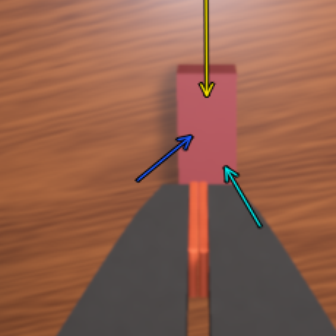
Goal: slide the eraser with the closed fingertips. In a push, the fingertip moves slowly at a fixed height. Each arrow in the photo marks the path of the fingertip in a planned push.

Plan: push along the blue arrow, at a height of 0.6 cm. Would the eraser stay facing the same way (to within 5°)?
Yes
